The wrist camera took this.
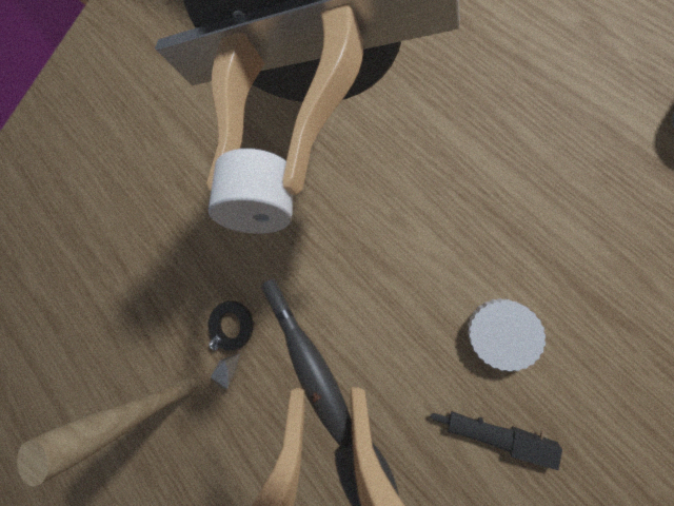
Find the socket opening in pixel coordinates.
(261, 218)
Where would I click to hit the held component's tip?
(267, 283)
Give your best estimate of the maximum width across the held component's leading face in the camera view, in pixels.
16
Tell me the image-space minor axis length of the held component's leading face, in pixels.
5
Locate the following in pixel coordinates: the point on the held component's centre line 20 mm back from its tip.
(299, 345)
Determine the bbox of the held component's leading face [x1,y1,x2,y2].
[260, 278, 275, 287]
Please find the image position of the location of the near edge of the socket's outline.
(261, 214)
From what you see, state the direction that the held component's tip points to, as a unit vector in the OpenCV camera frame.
[-0.49, -0.82, 0.30]
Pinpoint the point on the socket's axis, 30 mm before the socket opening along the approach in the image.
(253, 314)
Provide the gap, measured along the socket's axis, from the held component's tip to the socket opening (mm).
21.2
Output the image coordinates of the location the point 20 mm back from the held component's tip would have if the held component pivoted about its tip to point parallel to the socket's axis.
(263, 355)
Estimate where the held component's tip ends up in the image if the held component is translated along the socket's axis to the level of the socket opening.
(272, 216)
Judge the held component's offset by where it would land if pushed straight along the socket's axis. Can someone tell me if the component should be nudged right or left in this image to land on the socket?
It should be nudged left.
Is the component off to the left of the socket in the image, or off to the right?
It's off to the right.
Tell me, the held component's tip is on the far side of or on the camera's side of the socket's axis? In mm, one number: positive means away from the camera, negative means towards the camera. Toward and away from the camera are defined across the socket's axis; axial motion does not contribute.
-1.6
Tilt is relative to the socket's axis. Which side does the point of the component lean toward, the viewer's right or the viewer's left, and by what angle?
The viewer's left, 29°
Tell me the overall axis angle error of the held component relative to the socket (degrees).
29
